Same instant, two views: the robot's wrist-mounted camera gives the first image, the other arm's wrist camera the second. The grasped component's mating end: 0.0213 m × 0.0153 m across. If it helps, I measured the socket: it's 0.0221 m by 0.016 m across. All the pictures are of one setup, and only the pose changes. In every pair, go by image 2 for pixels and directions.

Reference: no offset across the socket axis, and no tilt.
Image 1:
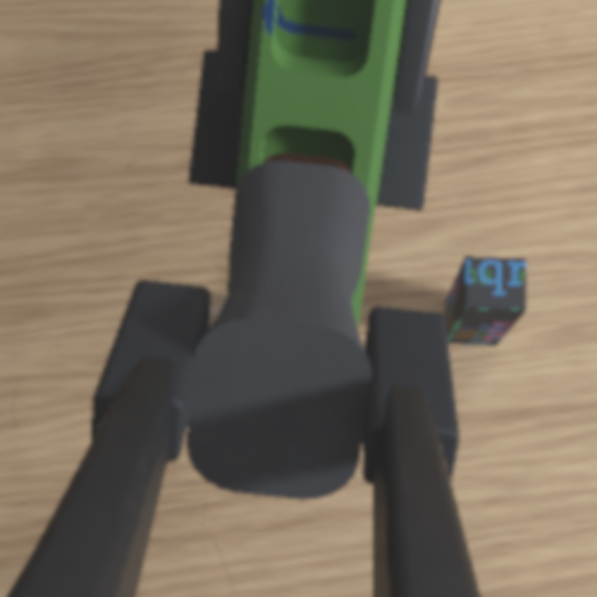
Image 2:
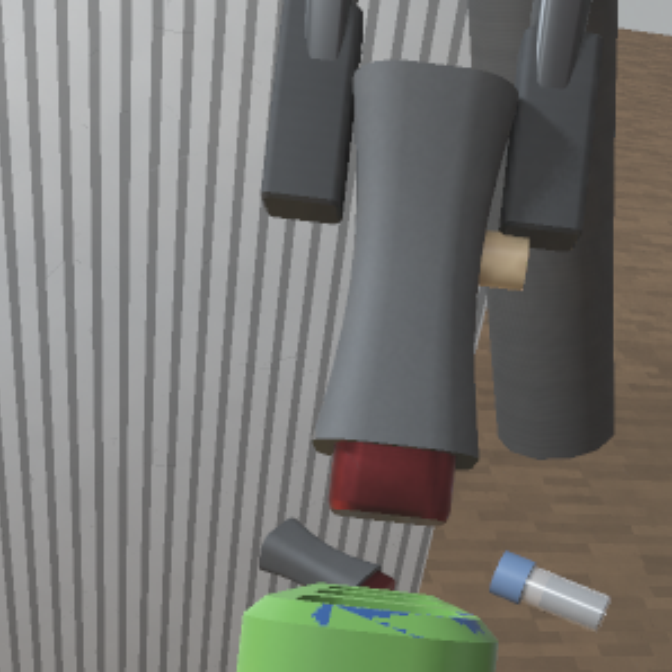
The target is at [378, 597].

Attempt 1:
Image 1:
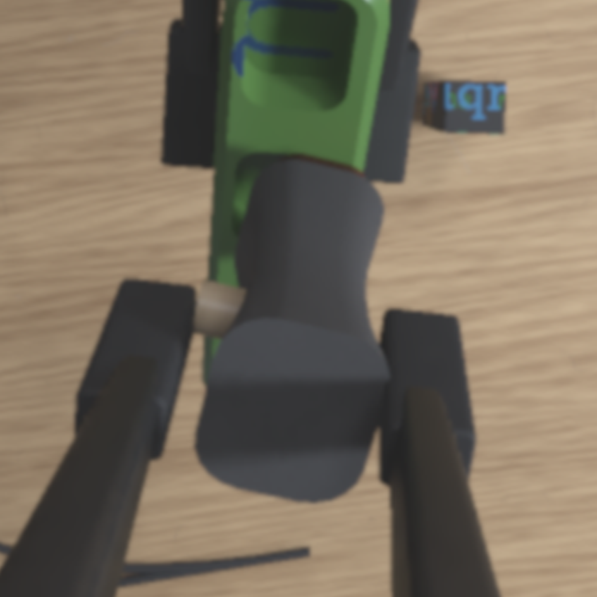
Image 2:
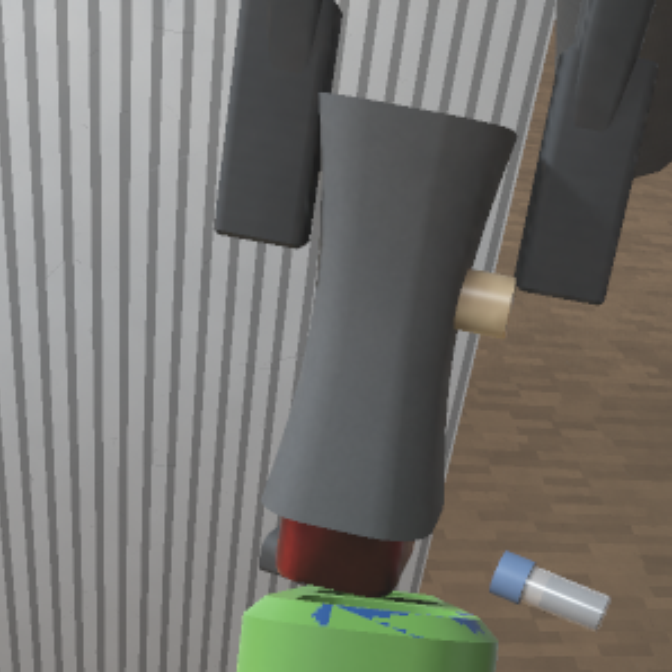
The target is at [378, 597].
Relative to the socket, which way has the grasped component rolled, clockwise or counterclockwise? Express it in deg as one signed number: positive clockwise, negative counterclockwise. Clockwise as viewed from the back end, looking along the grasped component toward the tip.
7.4

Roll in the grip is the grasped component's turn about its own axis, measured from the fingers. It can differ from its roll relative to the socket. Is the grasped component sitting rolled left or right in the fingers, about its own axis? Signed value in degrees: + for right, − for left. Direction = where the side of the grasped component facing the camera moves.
-7.4

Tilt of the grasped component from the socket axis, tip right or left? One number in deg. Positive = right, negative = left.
-3.4

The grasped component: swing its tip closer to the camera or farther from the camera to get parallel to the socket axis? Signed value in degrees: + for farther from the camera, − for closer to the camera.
-20.3

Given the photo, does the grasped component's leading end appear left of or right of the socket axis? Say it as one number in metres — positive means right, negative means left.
-0.0048

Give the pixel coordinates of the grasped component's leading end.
[345, 562]

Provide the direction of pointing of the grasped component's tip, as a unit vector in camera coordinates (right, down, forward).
[-0.18, 0.93, 0.32]

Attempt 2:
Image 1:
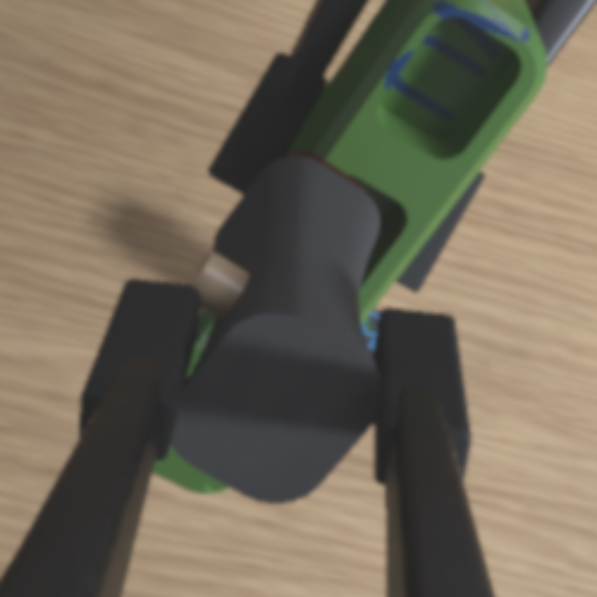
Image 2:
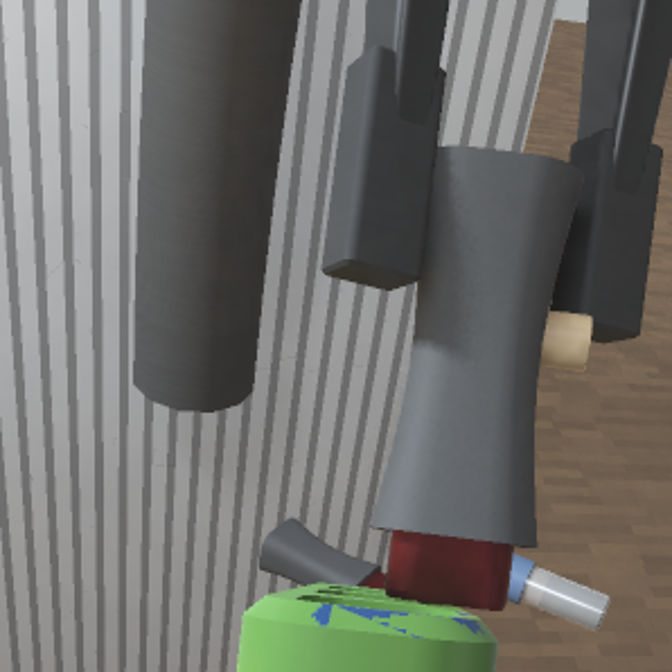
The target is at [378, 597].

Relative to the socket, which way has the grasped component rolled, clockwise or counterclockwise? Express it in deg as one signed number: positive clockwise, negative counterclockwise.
2.7

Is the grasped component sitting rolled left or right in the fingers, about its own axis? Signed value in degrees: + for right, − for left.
-28.5

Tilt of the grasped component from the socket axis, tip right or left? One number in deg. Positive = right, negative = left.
-0.9

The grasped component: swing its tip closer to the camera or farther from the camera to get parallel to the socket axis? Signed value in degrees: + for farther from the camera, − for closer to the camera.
-1.4

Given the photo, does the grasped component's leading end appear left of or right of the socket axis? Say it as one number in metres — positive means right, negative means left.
0.0085

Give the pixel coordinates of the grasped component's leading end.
[444, 601]

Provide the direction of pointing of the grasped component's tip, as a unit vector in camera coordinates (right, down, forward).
[-0.13, 0.99, 0.00]

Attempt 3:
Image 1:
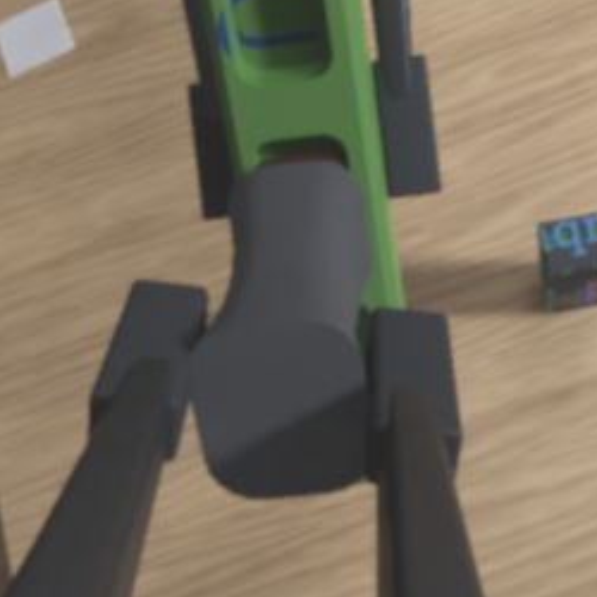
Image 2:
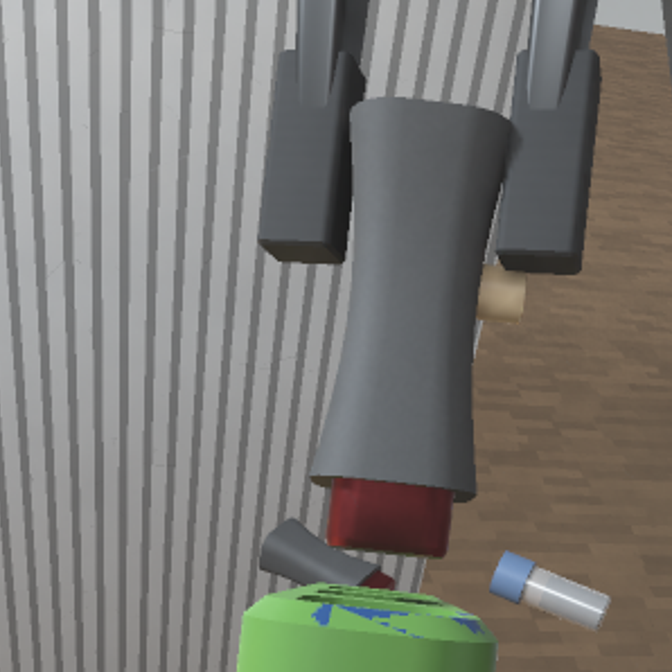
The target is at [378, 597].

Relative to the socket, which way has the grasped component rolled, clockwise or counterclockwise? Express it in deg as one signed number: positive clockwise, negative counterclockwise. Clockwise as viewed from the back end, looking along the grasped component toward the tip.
0.0

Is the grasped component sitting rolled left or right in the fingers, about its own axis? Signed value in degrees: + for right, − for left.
14.8

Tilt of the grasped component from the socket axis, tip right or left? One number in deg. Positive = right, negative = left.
0.1

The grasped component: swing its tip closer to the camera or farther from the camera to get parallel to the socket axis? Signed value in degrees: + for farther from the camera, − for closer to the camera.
0.2

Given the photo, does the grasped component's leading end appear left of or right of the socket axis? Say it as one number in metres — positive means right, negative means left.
0.0002

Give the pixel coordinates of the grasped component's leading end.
[385, 552]

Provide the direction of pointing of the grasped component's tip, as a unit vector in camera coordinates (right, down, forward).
[-0.11, 0.99, -0.03]

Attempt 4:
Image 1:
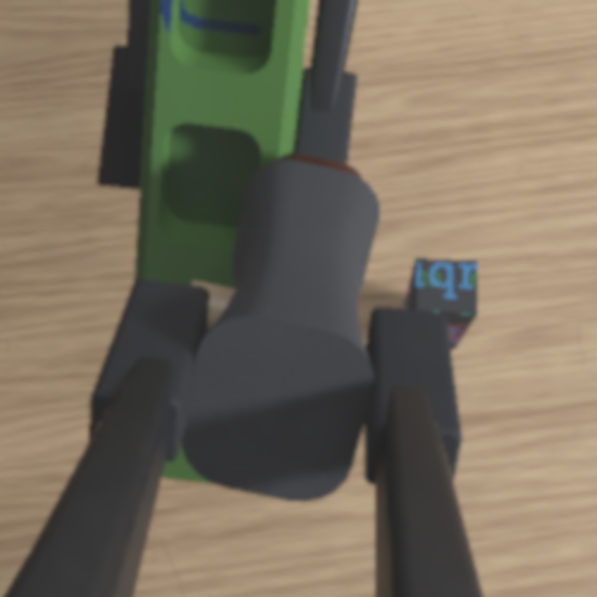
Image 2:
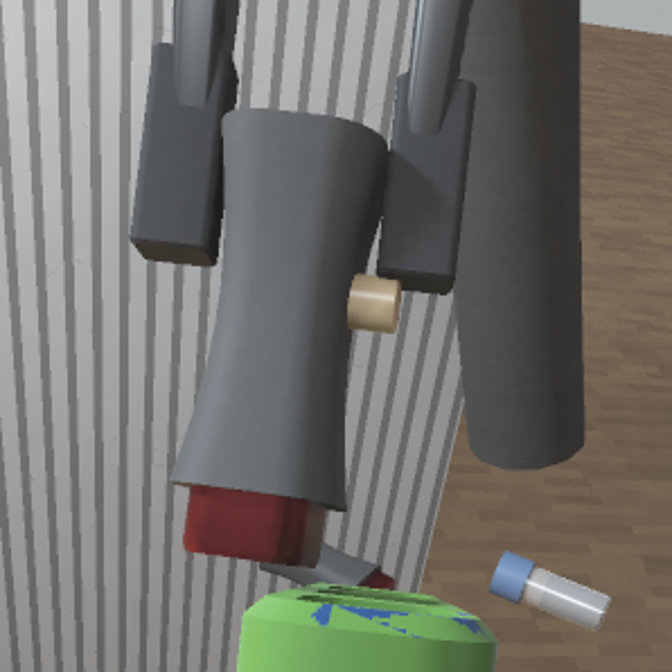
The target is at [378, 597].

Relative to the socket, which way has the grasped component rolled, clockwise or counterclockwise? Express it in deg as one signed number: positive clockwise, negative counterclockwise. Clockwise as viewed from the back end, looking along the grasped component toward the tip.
5.4

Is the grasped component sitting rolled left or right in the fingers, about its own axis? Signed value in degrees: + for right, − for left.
-5.4

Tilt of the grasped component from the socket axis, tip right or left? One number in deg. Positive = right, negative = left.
-1.6

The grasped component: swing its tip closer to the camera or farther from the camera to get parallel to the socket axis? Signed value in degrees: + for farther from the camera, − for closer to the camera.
-0.2

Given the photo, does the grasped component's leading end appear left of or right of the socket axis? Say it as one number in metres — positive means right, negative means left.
-0.0168

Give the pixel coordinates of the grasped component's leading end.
[253, 560]

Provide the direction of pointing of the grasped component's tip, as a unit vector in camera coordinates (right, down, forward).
[-0.14, 0.99, -0.03]
